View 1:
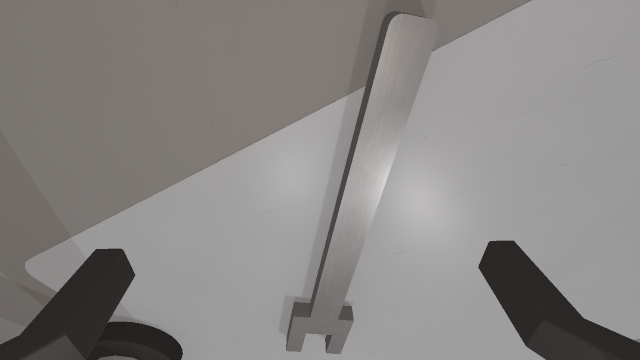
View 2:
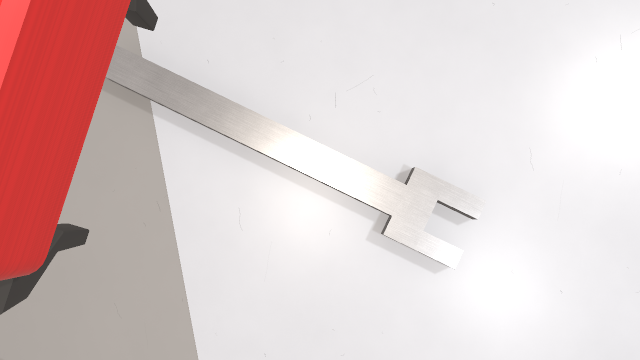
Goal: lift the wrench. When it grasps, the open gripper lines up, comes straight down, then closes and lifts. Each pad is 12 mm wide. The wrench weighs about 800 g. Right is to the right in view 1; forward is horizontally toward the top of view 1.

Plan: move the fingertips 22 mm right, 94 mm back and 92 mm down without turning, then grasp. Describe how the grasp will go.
It's held firmly, and lifts cleanly.
